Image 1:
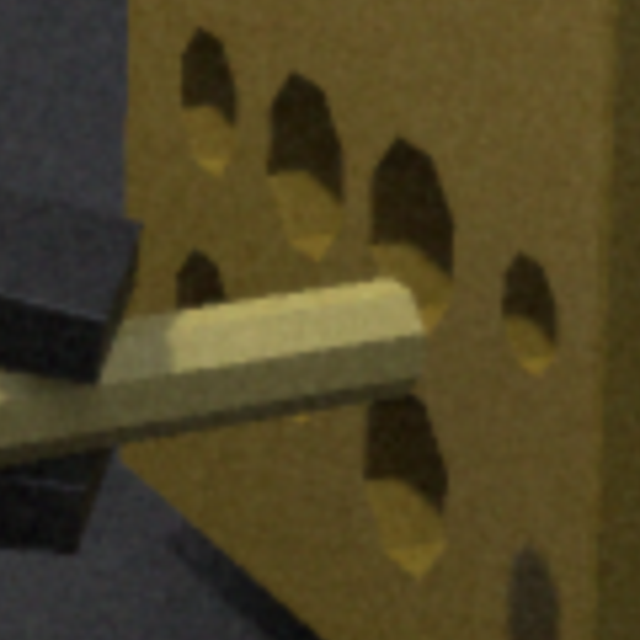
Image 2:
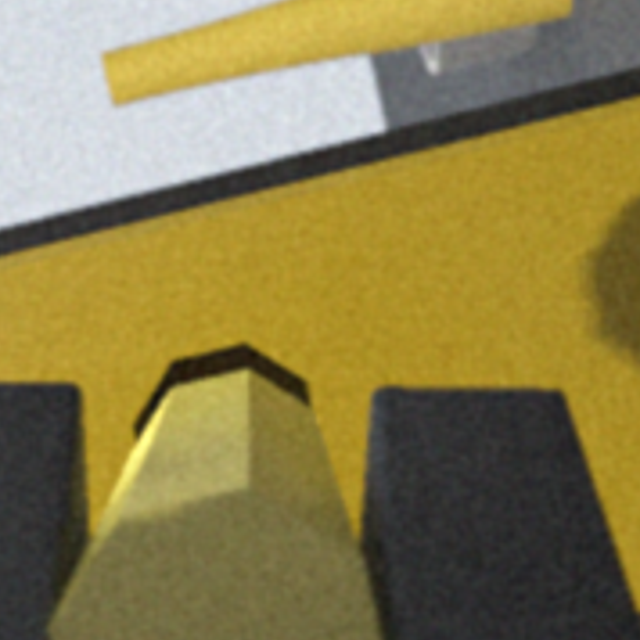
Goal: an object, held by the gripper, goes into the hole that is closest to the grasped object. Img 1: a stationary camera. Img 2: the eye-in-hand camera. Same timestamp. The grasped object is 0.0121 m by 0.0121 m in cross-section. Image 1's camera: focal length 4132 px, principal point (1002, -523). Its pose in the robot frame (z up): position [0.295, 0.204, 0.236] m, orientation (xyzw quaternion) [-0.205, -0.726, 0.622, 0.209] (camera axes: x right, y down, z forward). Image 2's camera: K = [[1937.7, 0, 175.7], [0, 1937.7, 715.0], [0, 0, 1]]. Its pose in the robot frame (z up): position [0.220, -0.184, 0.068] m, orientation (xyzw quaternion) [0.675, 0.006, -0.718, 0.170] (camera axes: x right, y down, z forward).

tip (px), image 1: (399, 337)
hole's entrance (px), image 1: (529, 313)
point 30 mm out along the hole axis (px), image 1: (286, 354)
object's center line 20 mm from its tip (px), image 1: (233, 364)
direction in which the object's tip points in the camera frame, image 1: [0.83, -0.03, 0.56]
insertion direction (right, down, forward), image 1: [0.83, -0.04, 0.56]
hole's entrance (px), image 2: (229, 441)
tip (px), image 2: (231, 470)
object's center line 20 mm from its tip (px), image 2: (228, 519)
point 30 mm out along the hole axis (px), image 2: (227, 500)
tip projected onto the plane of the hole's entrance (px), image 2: (232, 441)
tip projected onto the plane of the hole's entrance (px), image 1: (528, 314)

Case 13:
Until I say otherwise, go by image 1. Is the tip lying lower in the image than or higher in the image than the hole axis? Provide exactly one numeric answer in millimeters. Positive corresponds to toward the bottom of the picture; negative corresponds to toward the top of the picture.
0.2

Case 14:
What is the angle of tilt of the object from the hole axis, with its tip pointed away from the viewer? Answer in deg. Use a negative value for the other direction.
0
